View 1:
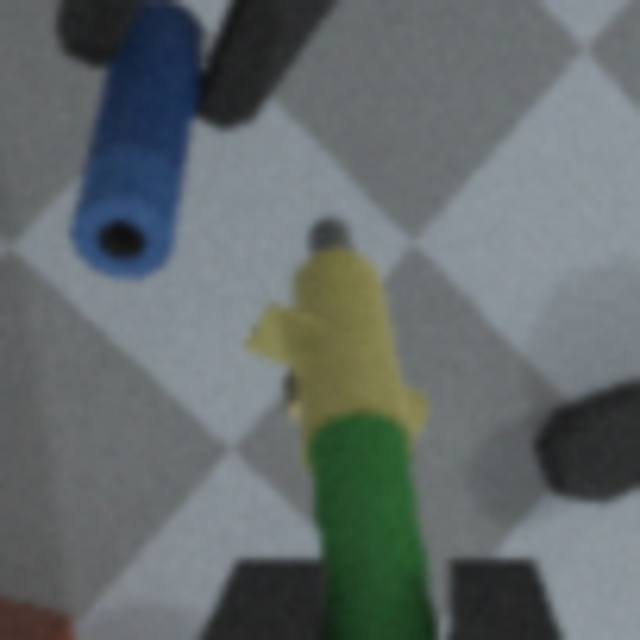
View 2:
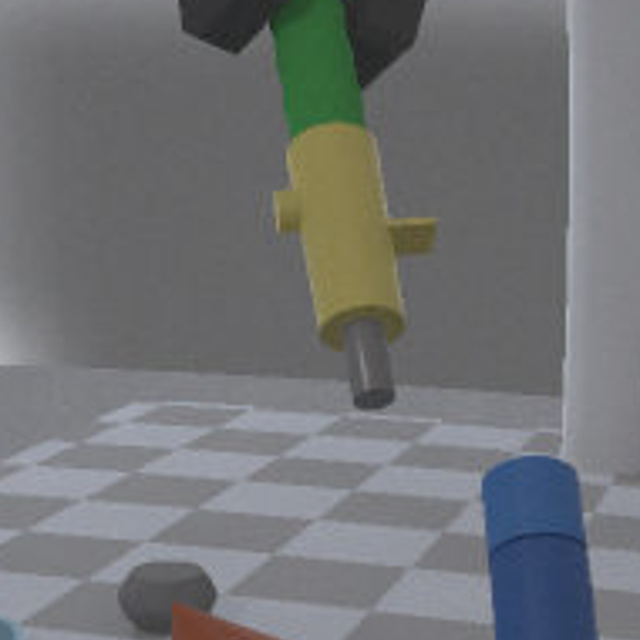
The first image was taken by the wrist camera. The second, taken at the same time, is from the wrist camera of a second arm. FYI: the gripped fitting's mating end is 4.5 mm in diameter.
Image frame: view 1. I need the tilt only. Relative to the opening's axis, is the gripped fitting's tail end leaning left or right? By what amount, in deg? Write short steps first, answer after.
Leading end at (329, 234)
50 mm back along its center line: (376, 589)
If it were straight, that would be at (310, 595)
The difference has a component of 64.3 px right
At about 12.07 px/mm, that's 64.3 / 12.07 = 5.3 mm
Its tail end leans asin(5.3 / 50) = 6° that way, so its leading end points left
Answer: right, 6°
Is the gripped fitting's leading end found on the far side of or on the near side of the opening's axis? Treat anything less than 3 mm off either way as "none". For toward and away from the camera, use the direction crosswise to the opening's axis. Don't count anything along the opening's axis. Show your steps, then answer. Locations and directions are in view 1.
View 1: leading end at (329, 234), opening at (121, 241)
View 2: leading end at (374, 399), opening at (529, 479)
Let g be the gap along the axis, d the offset away from view 1's camera, and s the offset to the right in view 1
s ≈ 20.9 mm
In view 1 it looks -5.0 mm out along the axis: 0.61 g + 0.79 d - 0.07 s = -5.0
In view 2 it looks 9.8 mm out along the axis: 0.86 g - 0.43 d + 0.28 s = 9.8
Solving: g = 1.7 mm, d = -5.8 mm
Answer: near side
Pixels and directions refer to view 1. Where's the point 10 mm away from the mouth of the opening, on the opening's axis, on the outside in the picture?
(110, 301)
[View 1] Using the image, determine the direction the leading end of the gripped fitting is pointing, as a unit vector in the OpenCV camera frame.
[-0.14, -0.69, 0.71]
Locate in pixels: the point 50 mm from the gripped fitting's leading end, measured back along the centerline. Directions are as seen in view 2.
(312, 45)
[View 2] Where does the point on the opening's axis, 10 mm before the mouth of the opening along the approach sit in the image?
(520, 403)
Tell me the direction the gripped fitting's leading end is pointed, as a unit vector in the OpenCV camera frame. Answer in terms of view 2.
[0.10, 0.93, -0.34]
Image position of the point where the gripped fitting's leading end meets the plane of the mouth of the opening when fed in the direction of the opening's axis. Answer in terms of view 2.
(375, 413)
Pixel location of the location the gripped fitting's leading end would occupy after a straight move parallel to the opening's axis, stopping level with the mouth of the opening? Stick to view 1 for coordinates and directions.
(329, 224)
